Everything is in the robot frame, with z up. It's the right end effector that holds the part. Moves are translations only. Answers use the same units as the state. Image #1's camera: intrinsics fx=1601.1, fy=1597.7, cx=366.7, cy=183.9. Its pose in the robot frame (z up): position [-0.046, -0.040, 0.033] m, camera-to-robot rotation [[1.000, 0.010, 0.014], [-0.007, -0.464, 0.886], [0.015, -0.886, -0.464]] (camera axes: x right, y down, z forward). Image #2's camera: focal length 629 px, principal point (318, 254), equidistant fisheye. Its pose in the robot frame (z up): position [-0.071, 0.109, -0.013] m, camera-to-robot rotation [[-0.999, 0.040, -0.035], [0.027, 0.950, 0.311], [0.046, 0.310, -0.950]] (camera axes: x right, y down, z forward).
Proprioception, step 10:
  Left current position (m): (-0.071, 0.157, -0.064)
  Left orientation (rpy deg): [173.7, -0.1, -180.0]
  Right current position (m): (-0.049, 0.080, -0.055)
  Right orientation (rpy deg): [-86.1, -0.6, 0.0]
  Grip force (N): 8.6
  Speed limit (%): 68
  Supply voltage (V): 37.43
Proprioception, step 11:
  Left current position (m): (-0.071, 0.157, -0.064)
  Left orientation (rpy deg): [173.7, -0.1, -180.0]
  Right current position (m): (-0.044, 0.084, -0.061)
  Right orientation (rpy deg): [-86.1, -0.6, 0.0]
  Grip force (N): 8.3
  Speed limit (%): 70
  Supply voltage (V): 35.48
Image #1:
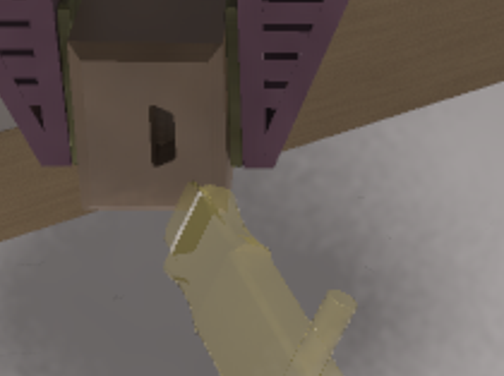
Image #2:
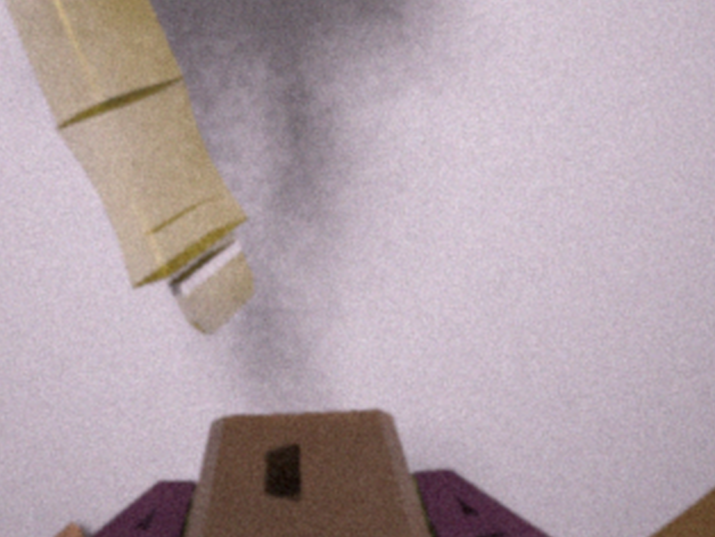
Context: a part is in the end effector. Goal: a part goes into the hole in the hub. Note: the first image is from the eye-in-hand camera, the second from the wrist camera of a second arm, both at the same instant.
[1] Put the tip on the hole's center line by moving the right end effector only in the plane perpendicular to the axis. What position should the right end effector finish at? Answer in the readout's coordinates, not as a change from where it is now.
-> (-0.048, 0.084, -0.059)
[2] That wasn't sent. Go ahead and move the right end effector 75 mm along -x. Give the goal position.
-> (-0.119, 0.084, -0.061)
